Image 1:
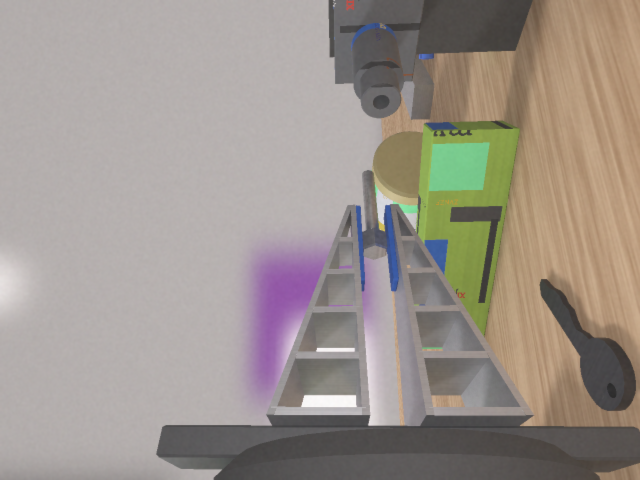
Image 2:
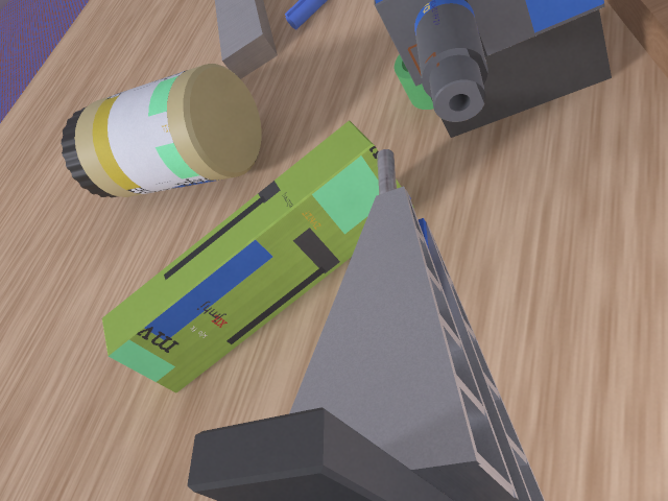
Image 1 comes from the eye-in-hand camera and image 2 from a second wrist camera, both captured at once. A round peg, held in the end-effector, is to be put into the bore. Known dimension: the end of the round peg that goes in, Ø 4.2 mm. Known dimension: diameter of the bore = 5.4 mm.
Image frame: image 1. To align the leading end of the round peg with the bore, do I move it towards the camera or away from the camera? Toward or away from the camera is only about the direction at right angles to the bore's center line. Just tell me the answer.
Towards

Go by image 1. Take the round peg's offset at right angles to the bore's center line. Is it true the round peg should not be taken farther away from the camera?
Yes

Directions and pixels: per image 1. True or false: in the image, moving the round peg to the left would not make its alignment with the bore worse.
False

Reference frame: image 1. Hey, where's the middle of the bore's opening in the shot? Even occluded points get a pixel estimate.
(381, 102)

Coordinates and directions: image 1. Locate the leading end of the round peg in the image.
(367, 173)

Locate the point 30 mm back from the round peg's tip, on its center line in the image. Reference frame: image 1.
(373, 243)

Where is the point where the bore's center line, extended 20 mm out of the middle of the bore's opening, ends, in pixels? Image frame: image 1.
(386, 142)

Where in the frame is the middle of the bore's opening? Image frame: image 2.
(459, 102)

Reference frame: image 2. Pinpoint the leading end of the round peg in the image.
(385, 154)

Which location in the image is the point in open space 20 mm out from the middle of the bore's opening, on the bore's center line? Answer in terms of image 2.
(470, 158)

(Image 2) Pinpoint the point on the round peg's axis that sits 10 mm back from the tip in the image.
(387, 183)

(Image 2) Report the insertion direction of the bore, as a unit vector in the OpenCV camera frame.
[0.01, -0.80, 0.60]

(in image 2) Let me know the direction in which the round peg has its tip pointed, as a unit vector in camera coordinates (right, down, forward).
[0.01, -0.80, 0.60]

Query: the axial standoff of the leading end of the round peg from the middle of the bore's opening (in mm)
13 mm

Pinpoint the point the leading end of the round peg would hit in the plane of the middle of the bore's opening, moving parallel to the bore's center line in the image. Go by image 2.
(383, 119)

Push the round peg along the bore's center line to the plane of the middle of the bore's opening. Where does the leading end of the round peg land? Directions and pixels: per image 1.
(365, 148)
